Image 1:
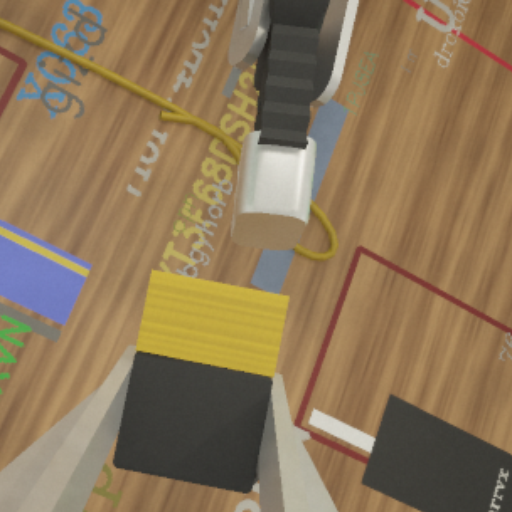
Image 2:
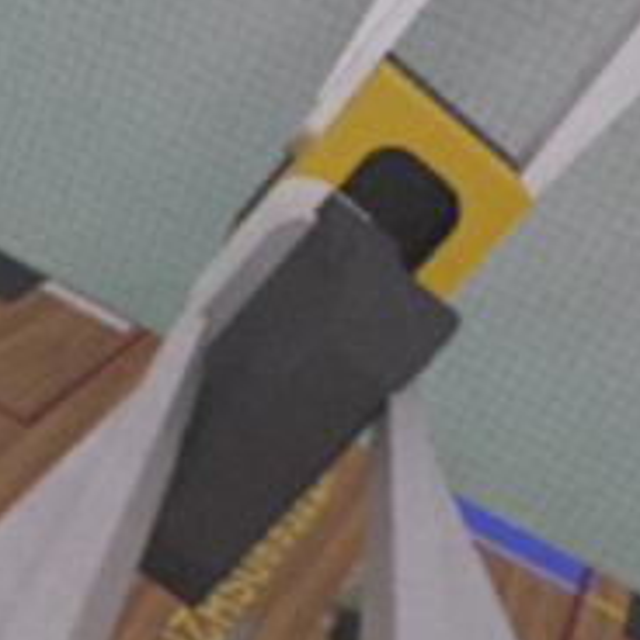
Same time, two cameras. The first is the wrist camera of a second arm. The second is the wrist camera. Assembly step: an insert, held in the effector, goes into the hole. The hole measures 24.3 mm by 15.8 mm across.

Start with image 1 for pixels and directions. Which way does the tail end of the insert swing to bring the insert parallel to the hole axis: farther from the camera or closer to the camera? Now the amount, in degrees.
3° closer
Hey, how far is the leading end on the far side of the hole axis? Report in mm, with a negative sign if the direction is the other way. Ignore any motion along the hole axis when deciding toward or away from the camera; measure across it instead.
7.1
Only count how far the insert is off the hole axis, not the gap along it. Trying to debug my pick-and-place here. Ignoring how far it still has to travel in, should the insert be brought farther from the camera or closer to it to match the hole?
Closer
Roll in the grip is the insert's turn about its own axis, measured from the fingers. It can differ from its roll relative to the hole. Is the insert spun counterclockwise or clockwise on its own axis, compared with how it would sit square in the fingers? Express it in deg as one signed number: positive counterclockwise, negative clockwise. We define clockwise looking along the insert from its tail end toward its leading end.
-29
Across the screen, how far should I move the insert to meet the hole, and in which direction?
7.8 mm to the left
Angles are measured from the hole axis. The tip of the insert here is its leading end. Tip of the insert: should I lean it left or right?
Left.
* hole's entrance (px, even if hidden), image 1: (217, 301)
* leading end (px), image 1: (267, 232)
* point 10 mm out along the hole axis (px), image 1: (226, 255)
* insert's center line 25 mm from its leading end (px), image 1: (279, 125)
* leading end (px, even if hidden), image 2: (285, 271)
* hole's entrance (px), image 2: (371, 237)
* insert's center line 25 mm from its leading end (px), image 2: (278, 347)
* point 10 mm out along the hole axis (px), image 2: (371, 254)
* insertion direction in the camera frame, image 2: [0.07, -0.34, 0.94]
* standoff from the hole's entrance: 18.6 mm
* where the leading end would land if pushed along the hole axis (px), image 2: (292, 237)
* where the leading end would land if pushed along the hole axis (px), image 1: (251, 314)
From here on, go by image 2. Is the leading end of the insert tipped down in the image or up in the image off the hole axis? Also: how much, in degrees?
5° up
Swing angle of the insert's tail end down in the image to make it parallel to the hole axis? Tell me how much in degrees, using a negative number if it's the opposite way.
-5
